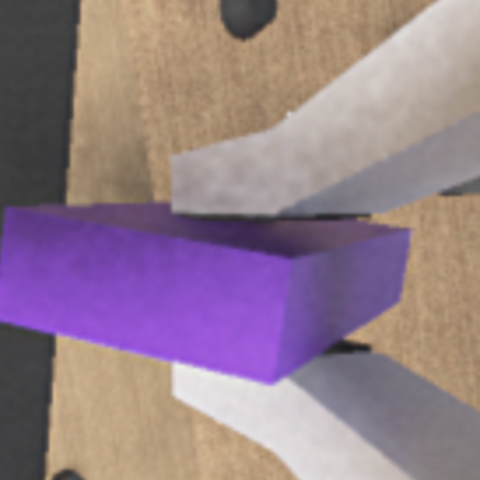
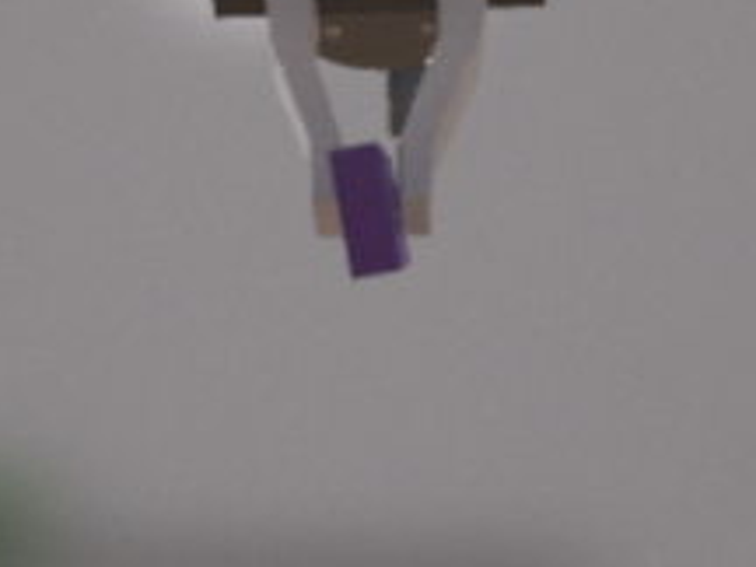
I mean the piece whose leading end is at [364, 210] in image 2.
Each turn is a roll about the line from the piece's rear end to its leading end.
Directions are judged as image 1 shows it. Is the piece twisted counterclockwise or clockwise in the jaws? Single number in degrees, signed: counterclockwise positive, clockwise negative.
-9
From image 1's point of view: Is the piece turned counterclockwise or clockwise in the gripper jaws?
Clockwise
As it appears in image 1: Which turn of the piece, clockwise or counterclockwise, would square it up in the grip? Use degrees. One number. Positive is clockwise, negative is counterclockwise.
-9
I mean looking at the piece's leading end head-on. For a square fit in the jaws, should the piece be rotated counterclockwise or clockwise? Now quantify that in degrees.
Clockwise, 9 degrees
